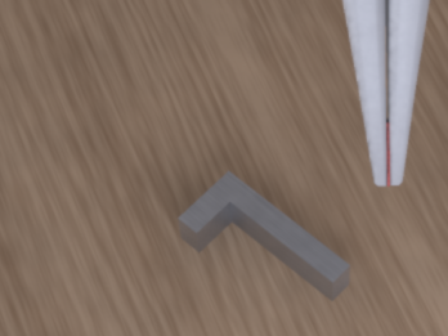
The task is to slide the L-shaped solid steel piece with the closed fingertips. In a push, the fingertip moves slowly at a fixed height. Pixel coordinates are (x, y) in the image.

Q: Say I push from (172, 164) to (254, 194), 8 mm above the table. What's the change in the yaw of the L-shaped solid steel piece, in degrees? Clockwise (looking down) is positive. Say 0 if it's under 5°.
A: 15

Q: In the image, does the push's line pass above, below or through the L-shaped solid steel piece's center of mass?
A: Above it
